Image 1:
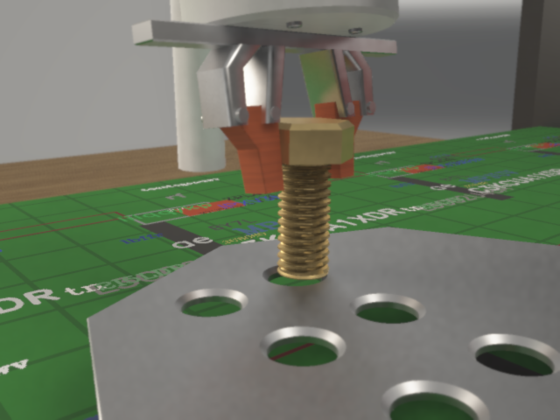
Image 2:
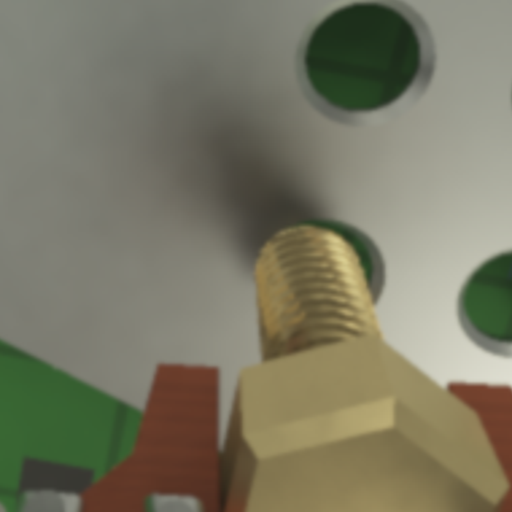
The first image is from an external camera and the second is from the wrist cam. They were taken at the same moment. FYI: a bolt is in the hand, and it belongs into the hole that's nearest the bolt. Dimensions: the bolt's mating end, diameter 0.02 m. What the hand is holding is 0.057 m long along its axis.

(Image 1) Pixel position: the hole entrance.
(294, 274)
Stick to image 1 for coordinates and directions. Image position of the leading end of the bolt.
(302, 272)
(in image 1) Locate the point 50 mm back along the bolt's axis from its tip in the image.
(305, 139)
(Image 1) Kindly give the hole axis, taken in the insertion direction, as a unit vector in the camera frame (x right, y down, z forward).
[0.01, 0.97, 0.24]
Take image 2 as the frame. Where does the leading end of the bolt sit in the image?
(306, 270)
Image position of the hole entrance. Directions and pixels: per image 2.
(321, 276)
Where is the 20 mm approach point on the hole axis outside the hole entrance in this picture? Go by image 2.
(340, 343)
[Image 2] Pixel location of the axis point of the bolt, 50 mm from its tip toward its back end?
(350, 486)
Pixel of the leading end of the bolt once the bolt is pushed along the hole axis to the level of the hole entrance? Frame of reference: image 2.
(305, 269)
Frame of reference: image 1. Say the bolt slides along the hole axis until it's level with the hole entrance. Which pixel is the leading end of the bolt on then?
(302, 273)
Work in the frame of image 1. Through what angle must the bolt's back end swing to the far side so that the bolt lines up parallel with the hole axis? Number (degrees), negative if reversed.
-1
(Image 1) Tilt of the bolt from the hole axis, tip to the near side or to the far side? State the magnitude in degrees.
Near side, 1°
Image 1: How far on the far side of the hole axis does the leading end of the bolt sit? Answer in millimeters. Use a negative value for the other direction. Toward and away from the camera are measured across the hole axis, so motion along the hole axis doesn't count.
+1.4
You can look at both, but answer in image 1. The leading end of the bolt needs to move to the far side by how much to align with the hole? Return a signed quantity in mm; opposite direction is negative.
-1.4
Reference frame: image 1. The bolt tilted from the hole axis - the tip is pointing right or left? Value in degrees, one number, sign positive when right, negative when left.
-1
